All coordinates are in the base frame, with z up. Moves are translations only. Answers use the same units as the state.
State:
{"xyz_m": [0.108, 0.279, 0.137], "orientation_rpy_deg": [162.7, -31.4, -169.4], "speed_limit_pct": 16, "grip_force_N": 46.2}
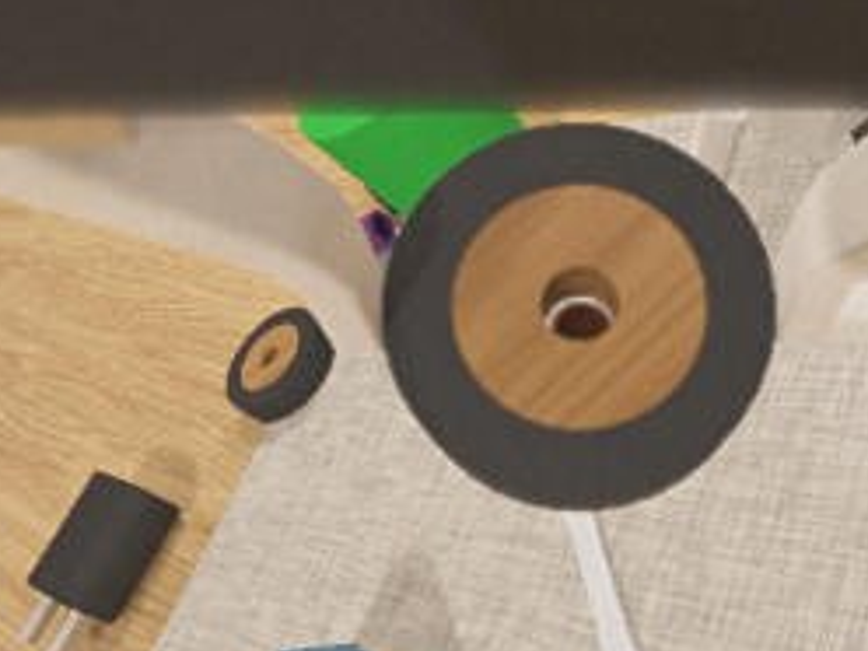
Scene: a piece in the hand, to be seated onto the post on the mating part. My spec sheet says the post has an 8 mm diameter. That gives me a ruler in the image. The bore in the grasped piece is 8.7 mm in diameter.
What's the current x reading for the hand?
0.108
